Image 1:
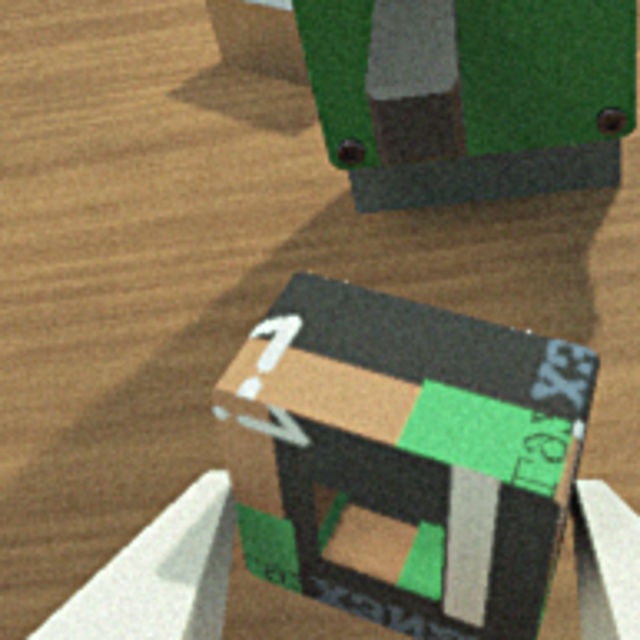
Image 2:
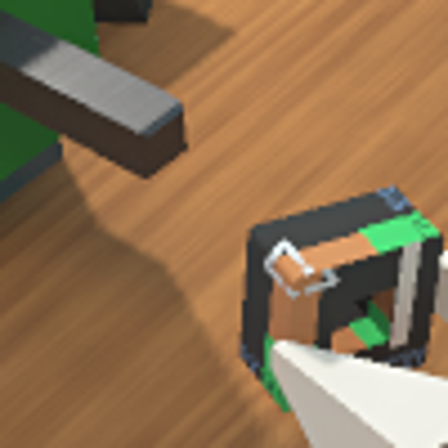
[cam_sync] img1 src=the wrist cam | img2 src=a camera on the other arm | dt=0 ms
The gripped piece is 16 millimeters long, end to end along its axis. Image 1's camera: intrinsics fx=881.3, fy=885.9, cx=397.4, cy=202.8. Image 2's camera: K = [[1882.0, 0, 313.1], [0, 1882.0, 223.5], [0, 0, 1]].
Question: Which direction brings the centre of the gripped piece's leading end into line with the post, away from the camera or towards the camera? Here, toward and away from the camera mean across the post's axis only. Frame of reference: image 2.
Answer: Towards
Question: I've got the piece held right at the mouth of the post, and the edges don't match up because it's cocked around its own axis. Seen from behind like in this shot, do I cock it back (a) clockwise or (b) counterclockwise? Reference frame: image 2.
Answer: b
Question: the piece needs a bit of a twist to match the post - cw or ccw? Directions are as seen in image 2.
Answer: ccw
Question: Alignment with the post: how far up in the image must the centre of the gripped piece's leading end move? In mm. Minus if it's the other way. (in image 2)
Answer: 8.1
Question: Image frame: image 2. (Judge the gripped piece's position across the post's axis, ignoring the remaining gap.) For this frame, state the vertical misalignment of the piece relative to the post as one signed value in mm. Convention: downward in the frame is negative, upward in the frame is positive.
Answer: -8.1 mm
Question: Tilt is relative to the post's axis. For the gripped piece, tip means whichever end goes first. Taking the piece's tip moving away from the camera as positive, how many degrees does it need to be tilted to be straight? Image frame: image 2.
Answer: -13°
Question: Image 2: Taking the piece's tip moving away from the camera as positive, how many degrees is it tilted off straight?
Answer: 13°
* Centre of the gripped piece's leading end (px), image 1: (435, 410)
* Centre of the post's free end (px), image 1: (417, 128)
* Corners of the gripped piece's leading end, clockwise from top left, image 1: (292, 265), (603, 350), (563, 540), (311, 455)
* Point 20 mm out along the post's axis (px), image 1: (416, 223)
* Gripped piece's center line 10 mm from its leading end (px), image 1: (401, 489)
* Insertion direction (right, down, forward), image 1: [0.02, -0.59, 0.81]
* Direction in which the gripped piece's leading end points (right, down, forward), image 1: [0.36, -0.58, 0.73]
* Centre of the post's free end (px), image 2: (168, 143)
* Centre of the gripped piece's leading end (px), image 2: (316, 272)
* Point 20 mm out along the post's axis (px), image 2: (249, 185)
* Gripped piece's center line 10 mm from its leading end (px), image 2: (345, 304)
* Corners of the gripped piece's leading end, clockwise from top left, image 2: (247, 226), (397, 183), (379, 314), (237, 359)
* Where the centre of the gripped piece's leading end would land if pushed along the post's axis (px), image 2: (176, 196)
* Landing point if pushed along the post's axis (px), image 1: (432, 211)
